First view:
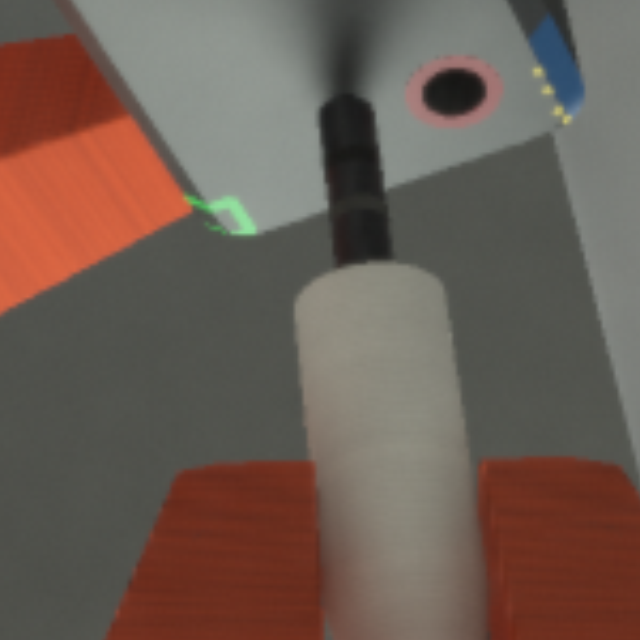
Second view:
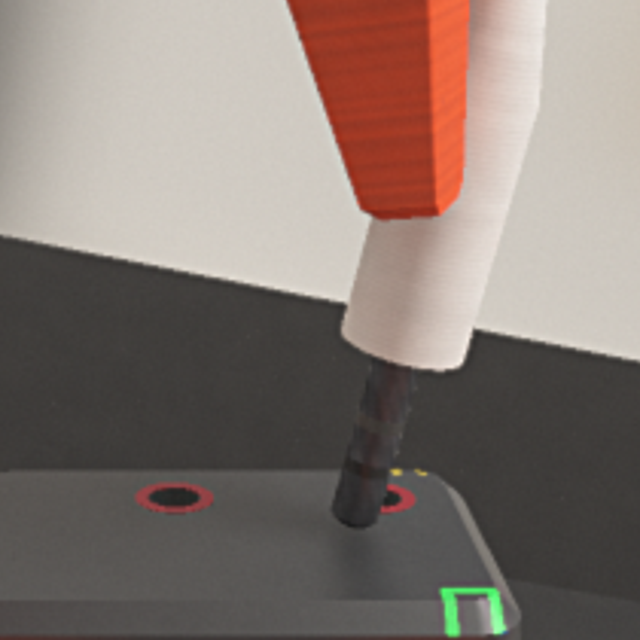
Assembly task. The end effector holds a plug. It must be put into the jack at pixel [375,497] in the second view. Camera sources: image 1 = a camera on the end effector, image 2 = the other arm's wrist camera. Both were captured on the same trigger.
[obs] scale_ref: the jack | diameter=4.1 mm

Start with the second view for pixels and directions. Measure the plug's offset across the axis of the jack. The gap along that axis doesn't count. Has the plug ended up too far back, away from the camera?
No

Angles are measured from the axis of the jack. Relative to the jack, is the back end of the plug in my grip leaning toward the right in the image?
Yes

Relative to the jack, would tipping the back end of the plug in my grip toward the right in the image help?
No

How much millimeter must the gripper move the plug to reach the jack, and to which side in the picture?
1.6 mm to the right

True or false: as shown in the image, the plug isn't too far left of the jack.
False

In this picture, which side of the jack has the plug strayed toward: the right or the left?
It has strayed toward the left.
